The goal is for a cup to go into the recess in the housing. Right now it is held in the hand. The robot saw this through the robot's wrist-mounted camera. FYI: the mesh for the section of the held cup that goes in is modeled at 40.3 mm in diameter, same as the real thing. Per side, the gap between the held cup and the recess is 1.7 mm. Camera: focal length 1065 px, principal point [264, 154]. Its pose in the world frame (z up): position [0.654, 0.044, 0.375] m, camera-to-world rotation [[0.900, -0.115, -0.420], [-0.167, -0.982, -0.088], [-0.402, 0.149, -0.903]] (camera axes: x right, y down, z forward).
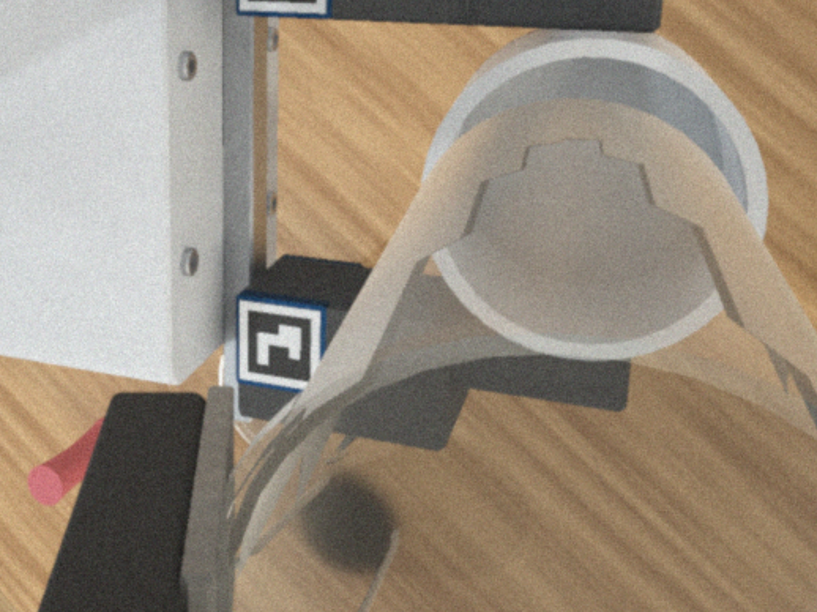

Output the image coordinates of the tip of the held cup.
[570, 253]
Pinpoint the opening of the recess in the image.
[586, 204]
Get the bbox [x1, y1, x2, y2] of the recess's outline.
[438, 57, 746, 343]
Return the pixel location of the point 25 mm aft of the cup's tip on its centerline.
[569, 352]
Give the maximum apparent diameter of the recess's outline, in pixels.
309
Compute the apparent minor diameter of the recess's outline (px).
286
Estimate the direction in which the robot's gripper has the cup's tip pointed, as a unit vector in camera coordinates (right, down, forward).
[0.26, -0.32, 0.91]
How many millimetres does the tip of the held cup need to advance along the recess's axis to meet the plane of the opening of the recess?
Can't tell exactly when looking along the axis: roughly 18 to 35 mm. A side view would help.
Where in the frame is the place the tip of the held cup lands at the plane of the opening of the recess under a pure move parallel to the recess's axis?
[571, 200]
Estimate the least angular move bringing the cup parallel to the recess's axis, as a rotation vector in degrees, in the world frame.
[-7, 1, 1]
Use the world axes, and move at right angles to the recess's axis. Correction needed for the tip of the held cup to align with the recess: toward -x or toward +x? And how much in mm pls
2 mm +x
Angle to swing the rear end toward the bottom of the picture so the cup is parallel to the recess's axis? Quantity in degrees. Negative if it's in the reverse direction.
-7
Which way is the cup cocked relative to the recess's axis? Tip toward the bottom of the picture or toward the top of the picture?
up
